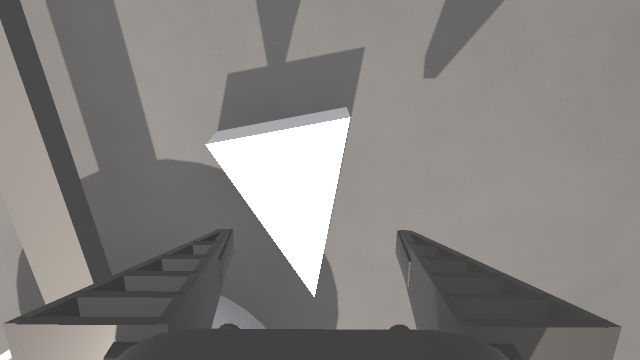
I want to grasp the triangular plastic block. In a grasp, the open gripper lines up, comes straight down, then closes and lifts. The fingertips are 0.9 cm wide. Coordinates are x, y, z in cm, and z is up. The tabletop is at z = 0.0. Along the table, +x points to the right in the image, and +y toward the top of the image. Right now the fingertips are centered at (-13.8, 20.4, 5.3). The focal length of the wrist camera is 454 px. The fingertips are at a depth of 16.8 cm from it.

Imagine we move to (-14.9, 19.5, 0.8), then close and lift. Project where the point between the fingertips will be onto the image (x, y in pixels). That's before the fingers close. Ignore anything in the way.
(291, 214)

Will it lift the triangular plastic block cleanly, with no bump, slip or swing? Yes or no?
Yes

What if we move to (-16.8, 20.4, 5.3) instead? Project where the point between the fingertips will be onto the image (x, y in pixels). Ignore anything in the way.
(236, 241)

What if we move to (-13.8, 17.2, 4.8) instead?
(315, 305)
